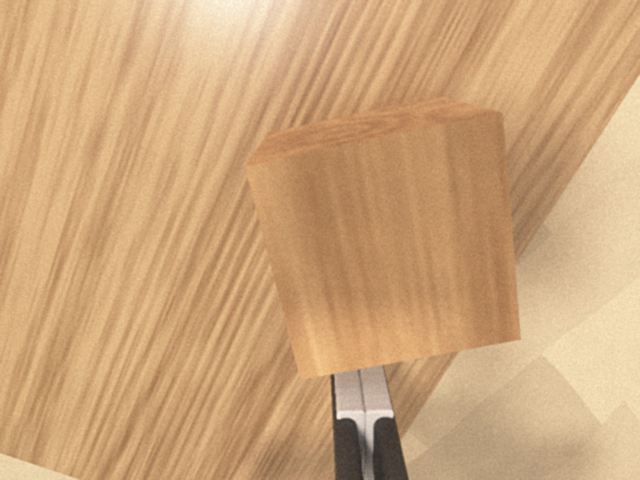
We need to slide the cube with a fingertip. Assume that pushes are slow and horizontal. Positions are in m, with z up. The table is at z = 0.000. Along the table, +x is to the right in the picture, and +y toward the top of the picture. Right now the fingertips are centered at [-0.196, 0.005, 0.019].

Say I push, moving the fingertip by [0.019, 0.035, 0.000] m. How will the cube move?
It slides, and turns counterclockwise by about 20° (seen from above).

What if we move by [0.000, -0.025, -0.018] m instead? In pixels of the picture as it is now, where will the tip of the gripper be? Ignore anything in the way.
[349, 392]

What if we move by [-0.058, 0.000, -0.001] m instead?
[175, 361]

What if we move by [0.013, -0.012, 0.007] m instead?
[394, 407]
